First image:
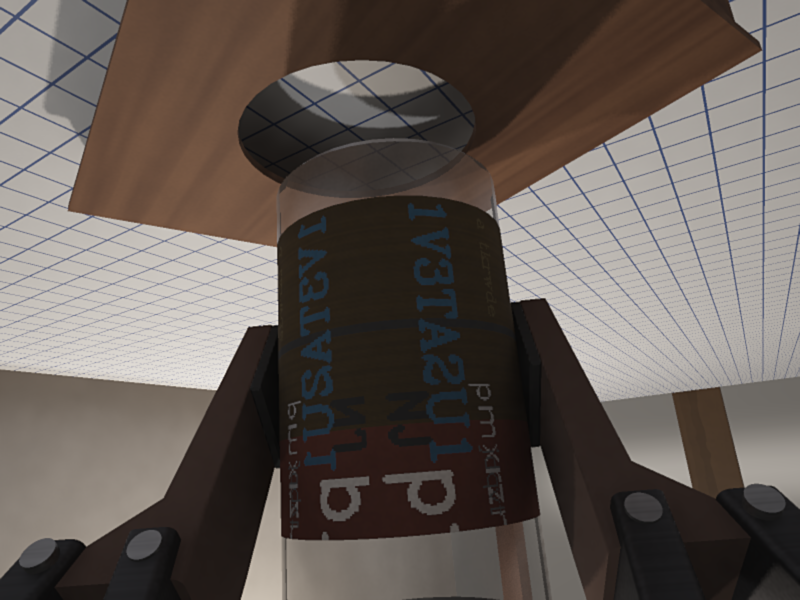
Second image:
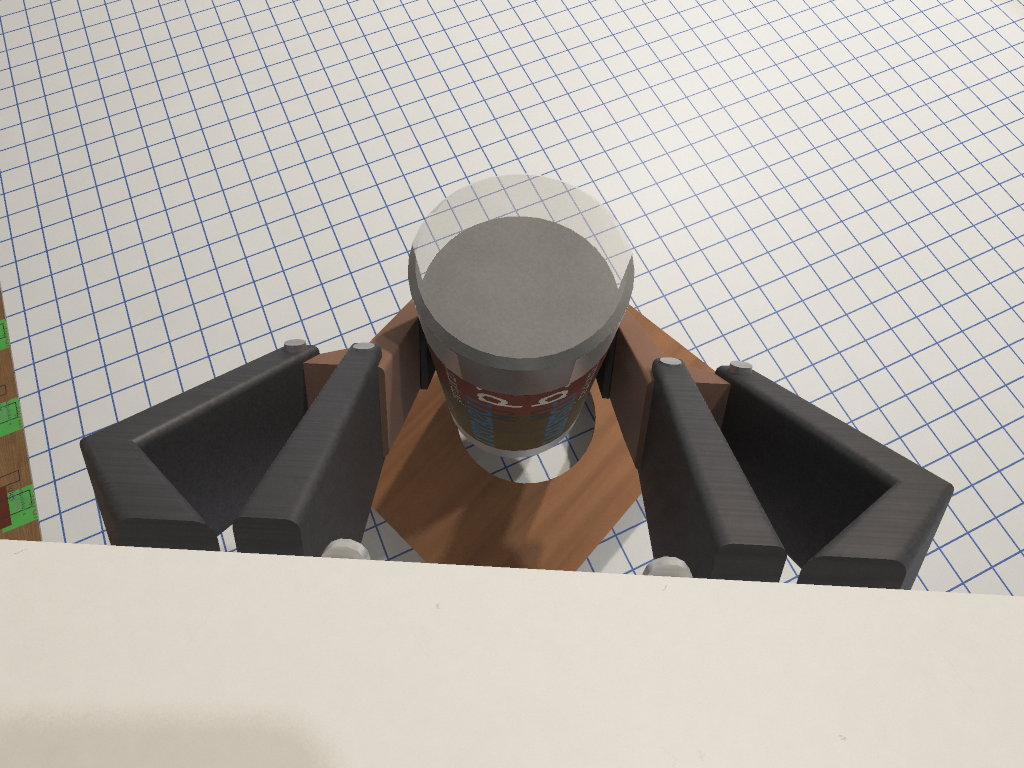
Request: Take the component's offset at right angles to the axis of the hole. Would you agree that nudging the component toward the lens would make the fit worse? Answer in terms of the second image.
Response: No
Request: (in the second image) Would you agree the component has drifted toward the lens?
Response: No
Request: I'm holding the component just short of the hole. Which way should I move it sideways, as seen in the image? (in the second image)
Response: Right.
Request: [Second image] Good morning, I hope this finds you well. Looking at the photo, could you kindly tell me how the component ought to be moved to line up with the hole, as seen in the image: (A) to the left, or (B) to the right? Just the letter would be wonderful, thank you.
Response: B
